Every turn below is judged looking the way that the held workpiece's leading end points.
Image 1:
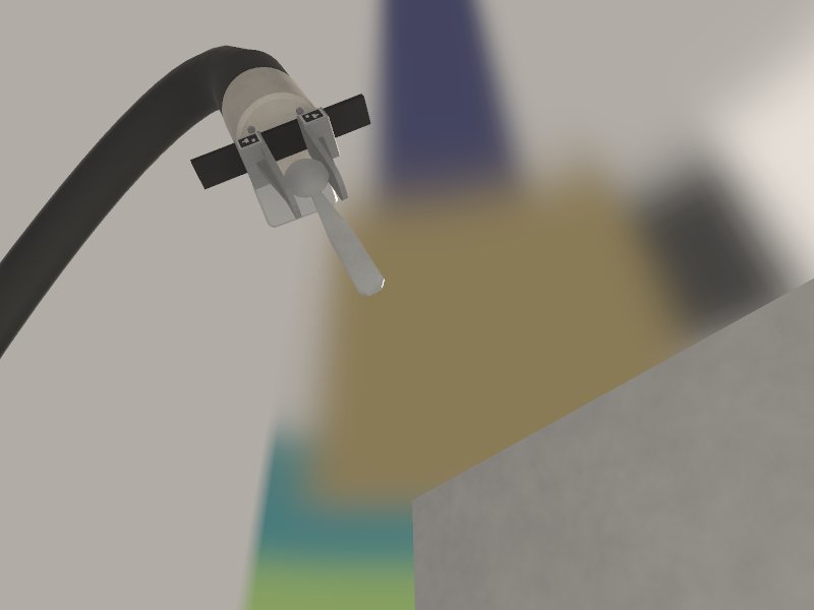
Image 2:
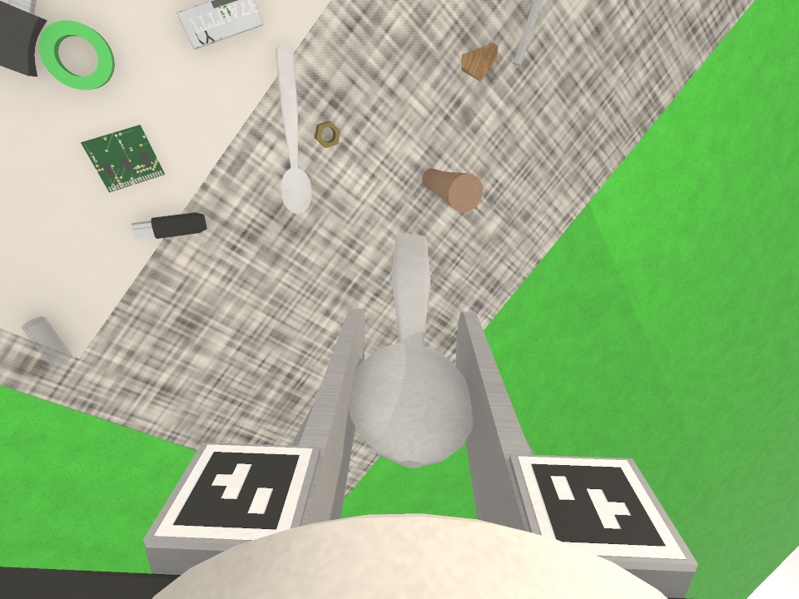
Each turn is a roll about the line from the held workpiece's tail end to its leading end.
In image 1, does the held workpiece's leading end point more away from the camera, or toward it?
toward

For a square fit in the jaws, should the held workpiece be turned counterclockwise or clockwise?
counterclockwise

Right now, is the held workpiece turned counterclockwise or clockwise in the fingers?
clockwise
